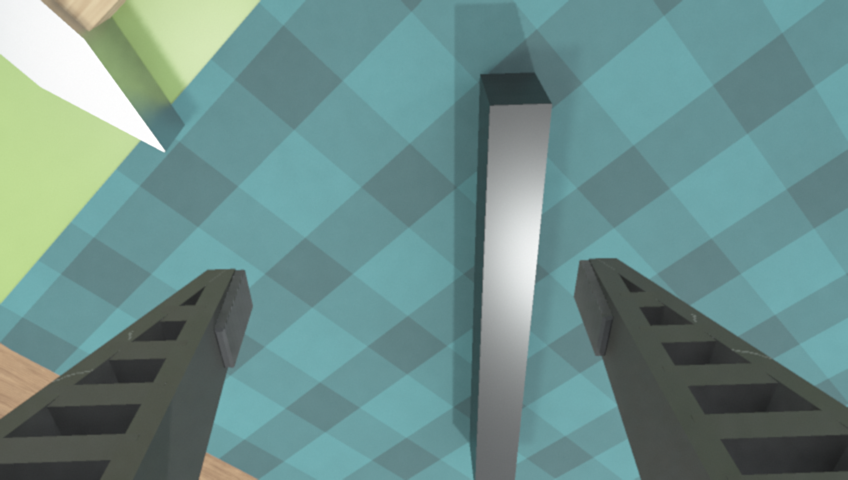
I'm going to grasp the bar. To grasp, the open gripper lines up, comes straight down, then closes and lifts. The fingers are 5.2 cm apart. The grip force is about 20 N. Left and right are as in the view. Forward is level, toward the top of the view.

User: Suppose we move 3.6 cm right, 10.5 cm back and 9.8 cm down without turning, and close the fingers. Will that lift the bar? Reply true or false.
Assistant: true

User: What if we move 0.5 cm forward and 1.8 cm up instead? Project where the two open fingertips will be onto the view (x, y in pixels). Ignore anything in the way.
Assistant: [215, 345] and [613, 332]
